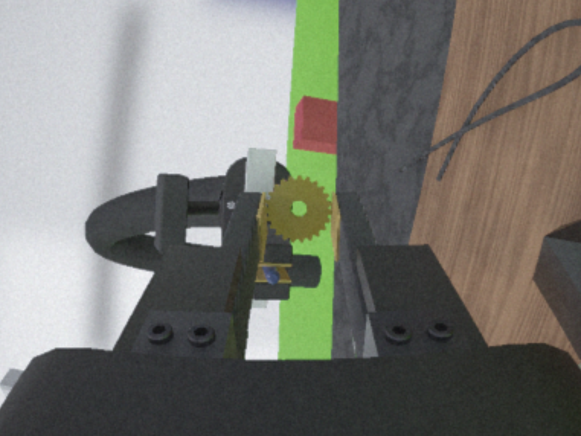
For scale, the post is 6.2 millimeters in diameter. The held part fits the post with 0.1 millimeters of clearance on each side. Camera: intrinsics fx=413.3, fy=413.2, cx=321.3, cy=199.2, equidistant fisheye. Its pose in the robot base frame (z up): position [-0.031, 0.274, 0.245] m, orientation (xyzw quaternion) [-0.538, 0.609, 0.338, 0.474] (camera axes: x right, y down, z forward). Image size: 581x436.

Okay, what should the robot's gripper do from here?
Swing the held part's back end 12 degrees right, pivoting on its leading end. Shift the held part 9.6 mm left and 32.0 mm down in the image. Then guide it straight on.

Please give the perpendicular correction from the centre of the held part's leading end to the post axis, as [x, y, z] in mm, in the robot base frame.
[-31.5, 9.5, 5.6]

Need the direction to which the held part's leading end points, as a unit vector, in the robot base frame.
[0.25, 0.92, -0.30]

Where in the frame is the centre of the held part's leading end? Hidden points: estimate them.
(299, 207)

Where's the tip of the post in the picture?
(273, 278)

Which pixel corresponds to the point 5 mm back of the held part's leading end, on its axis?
(298, 208)

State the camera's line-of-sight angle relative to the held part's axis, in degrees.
4

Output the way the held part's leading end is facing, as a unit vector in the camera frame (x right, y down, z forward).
[-0.02, -0.04, 1.00]

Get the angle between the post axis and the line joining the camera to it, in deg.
16

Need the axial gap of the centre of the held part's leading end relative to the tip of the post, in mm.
12.0

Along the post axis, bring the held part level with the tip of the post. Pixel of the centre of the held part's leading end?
(294, 205)

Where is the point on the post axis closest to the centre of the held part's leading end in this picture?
(276, 285)

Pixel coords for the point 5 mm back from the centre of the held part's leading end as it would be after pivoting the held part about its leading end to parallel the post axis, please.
(301, 209)
